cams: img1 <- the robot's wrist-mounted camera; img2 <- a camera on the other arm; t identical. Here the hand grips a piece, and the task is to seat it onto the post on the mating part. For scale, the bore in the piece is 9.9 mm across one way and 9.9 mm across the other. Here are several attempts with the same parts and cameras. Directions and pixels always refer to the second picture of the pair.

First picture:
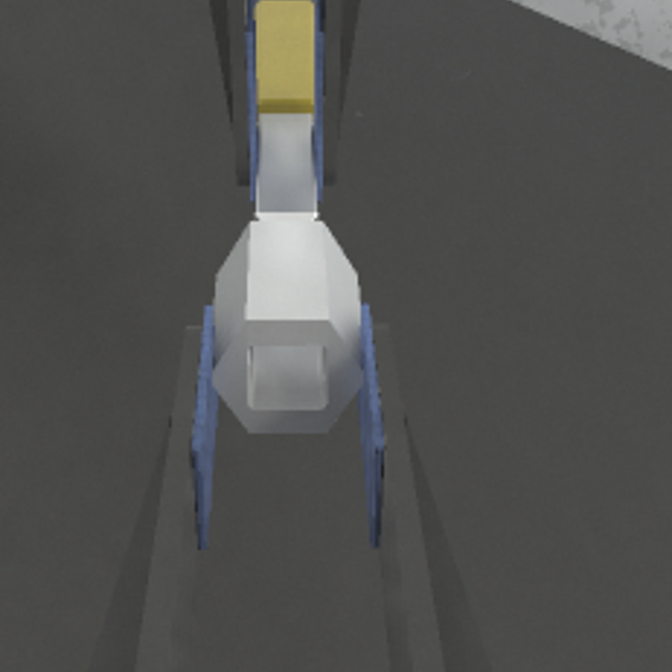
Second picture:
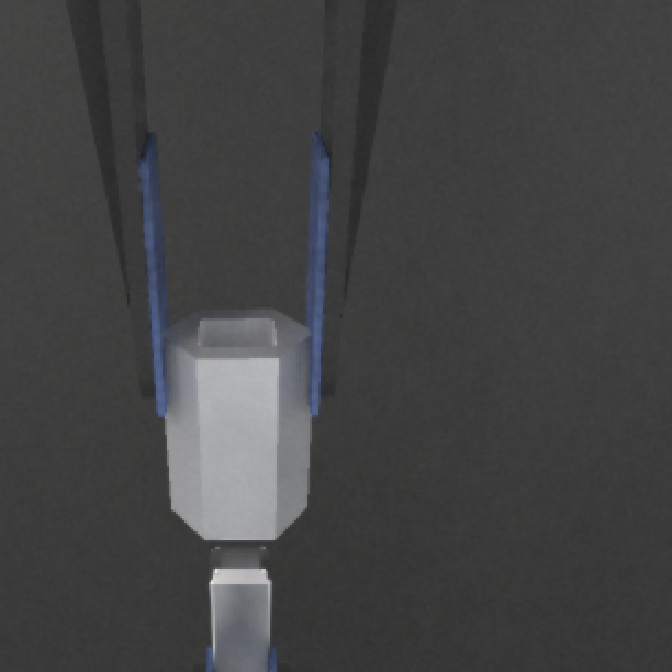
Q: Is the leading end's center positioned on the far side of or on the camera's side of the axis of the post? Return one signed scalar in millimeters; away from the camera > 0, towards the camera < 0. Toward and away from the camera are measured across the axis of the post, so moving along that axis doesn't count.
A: 0
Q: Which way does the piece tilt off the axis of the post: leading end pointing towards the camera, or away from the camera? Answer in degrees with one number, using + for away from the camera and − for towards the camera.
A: 0.0

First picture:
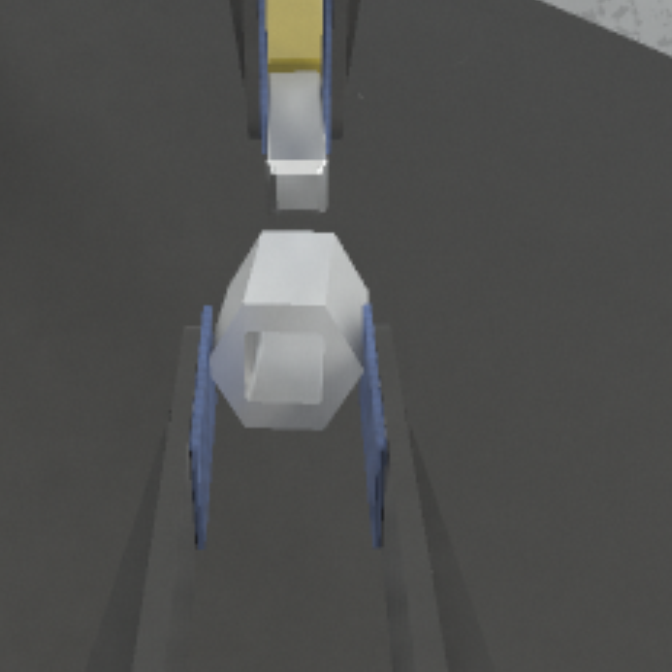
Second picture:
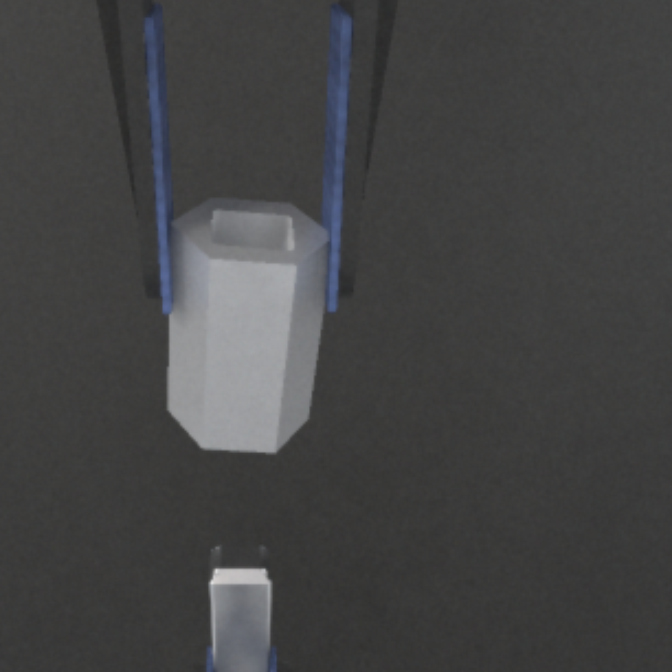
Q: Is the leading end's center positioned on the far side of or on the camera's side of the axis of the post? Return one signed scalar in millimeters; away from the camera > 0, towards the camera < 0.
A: +5
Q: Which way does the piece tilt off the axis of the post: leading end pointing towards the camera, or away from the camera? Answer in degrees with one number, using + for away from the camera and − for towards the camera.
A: +8.0

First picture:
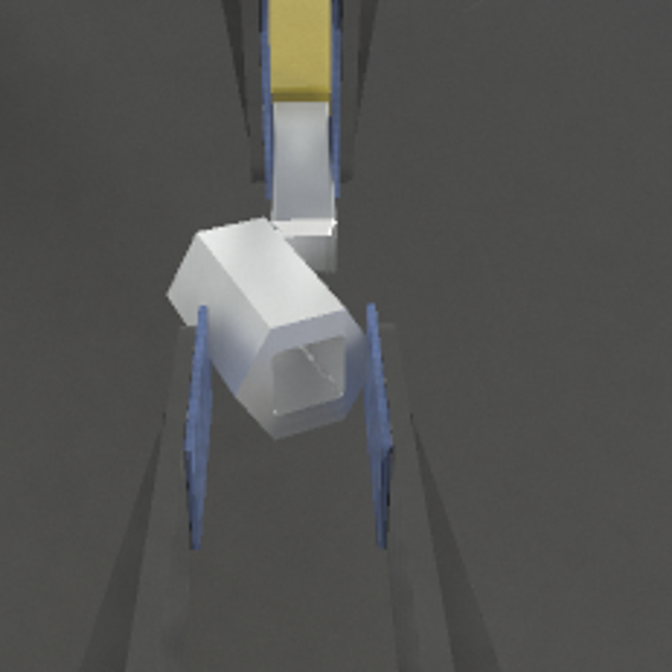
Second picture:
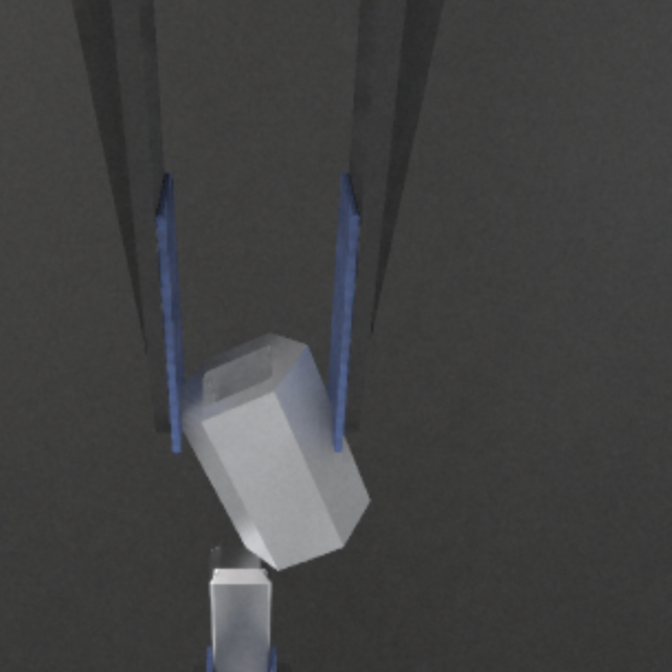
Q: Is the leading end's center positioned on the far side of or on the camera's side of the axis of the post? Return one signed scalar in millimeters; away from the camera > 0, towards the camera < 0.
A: +1
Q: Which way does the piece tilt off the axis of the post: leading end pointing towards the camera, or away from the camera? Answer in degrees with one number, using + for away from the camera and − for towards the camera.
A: +4.2
